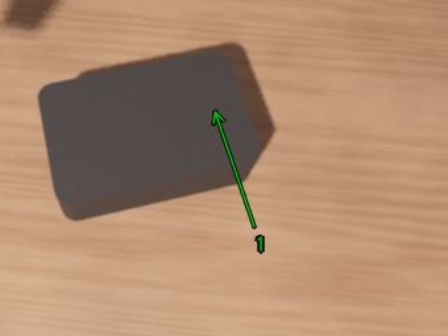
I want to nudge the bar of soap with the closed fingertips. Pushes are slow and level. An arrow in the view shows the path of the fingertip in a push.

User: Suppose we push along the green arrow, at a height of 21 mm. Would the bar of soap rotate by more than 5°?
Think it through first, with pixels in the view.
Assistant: The push goes from (254, 227) to (215, 112).
In the view, it goes mostly up.
The center of mass is at (146, 134). Projected to the push's height, it's at (146, 126).
The push's line passes right of the center of mass.
Pushing up, right of the center of mass, turns it counterclockwise.
Answer: Yes
